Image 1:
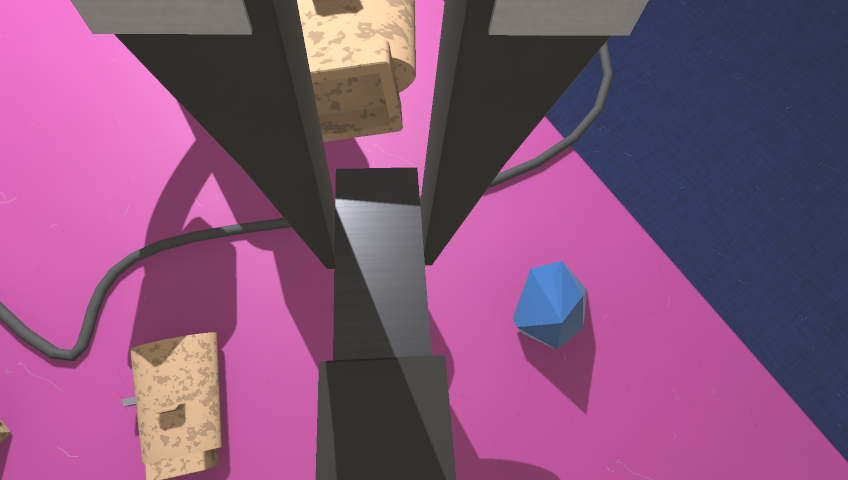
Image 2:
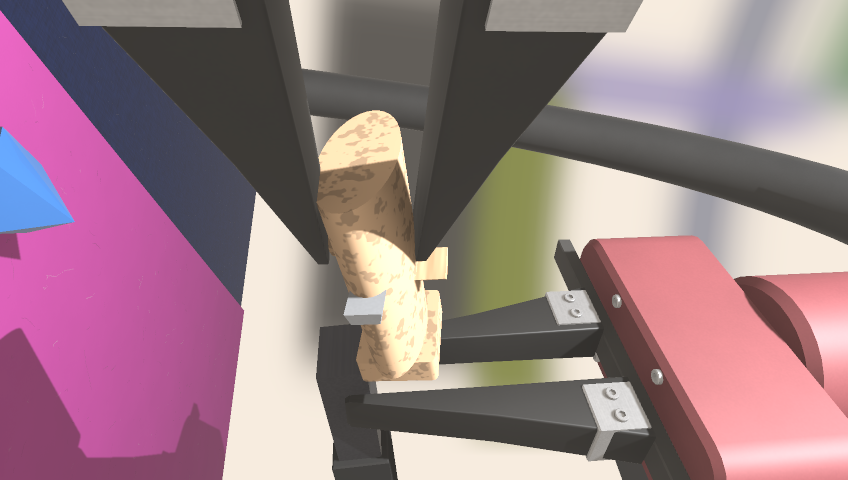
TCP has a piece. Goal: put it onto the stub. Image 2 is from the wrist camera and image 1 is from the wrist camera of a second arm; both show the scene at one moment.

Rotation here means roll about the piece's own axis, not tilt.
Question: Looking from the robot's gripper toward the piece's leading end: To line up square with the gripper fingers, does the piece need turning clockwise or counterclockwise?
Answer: Counterclockwise
